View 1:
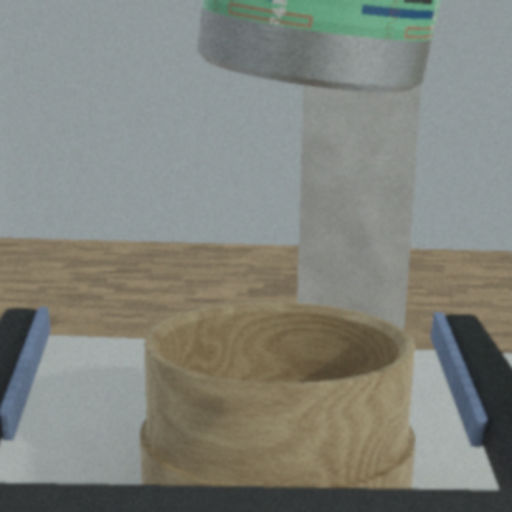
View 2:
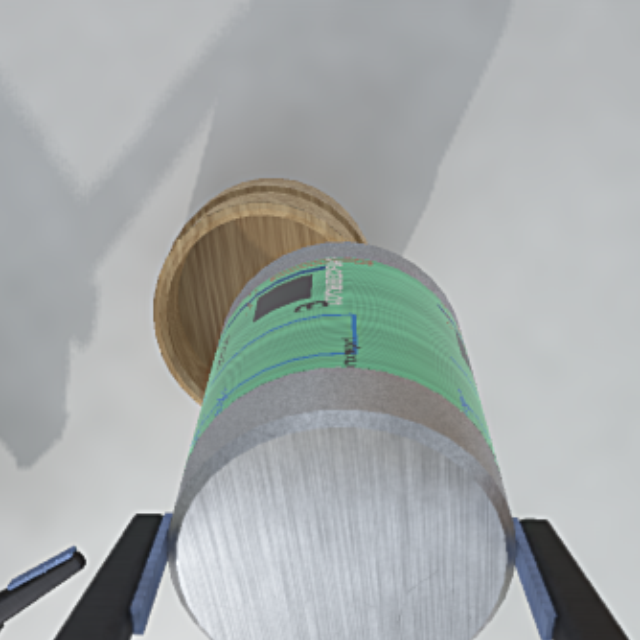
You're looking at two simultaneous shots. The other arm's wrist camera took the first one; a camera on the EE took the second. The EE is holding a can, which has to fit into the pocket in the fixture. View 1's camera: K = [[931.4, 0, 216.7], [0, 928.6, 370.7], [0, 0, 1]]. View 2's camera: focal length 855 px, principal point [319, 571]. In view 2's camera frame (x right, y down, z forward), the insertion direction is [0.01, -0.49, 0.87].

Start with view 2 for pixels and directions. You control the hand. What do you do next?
Tilt the can's back end 9° up in the image, pivoting on its leading end. Move the can 24.4 mm left and 6.4 mm down in the image. Then push it straight in.
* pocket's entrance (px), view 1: [278, 338]
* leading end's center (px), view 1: [308, 71]
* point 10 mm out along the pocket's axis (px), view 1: [279, 303]
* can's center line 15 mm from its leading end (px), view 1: [317, 13]
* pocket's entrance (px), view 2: [265, 322]
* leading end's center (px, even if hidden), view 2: [340, 363]
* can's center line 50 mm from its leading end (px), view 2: [340, 465]
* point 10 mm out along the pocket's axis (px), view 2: [263, 330]
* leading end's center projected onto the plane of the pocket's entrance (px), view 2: [338, 303]
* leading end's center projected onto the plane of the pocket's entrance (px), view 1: [301, 313]
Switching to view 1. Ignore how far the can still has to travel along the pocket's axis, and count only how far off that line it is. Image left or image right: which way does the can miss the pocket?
Image right
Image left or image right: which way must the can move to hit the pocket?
Image left
